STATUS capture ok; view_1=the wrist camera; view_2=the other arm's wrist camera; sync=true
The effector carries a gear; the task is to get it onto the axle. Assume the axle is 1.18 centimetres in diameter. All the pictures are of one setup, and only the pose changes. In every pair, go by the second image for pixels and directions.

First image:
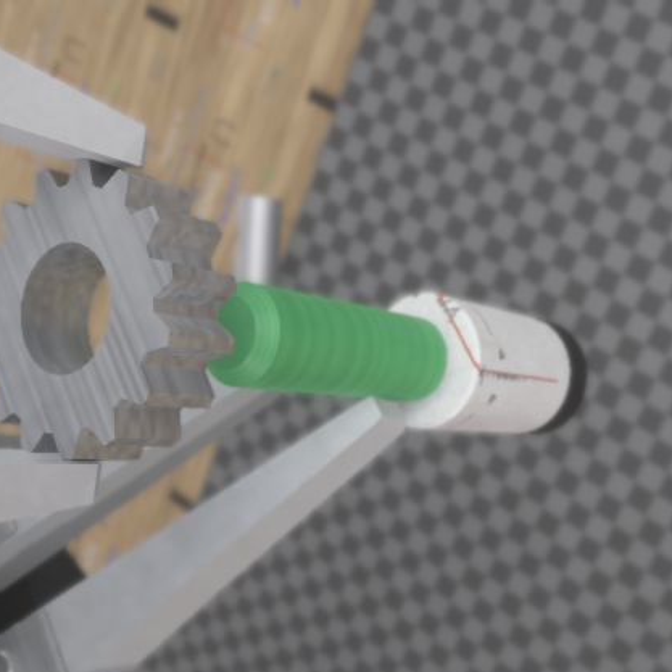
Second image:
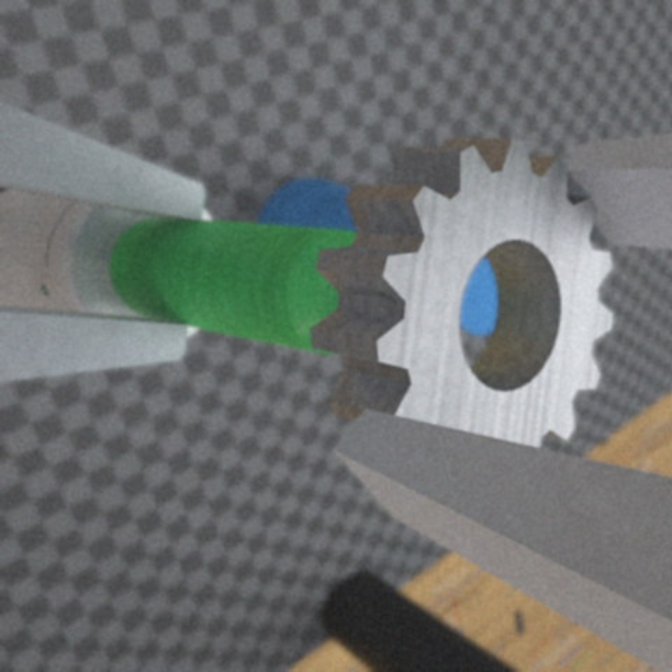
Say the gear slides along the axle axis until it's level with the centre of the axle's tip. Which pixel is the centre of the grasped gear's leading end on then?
(353, 294)

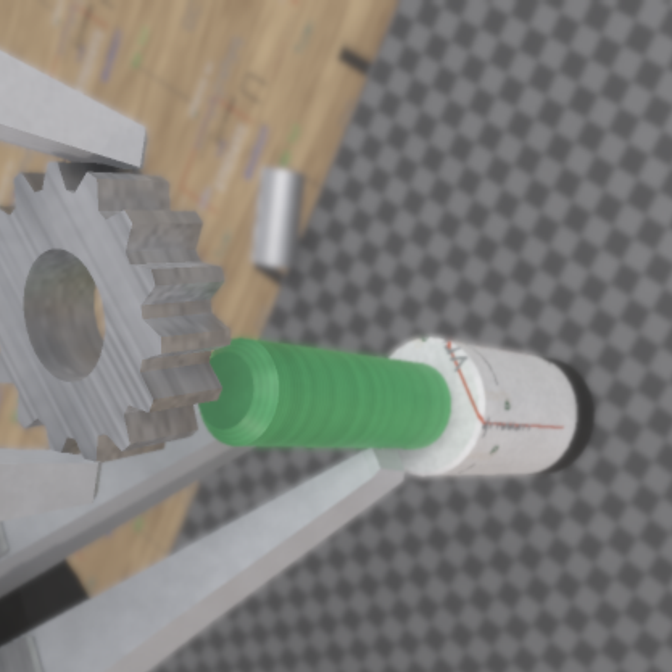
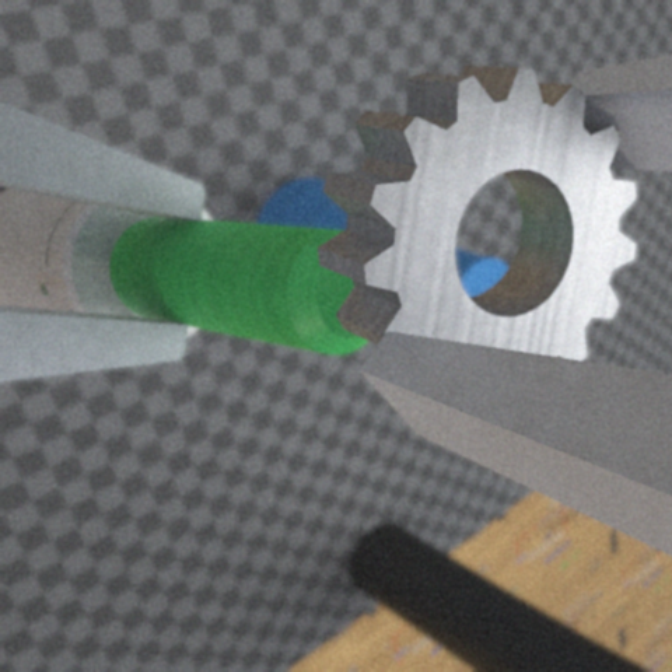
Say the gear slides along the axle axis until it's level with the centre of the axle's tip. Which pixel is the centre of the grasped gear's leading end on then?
(383, 225)

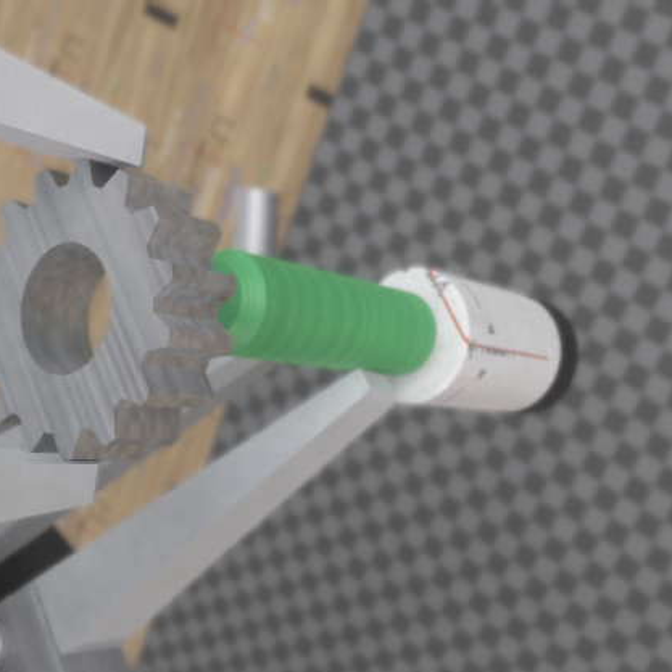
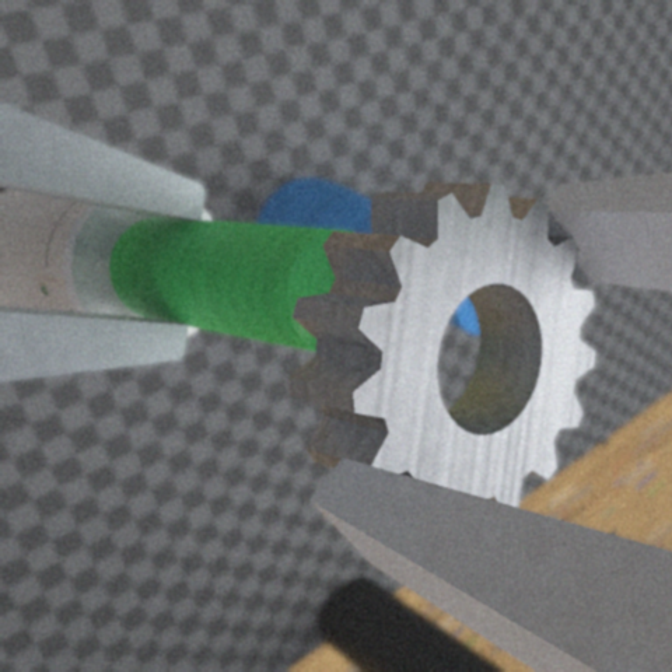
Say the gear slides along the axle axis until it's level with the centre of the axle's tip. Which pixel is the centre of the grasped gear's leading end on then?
(342, 333)
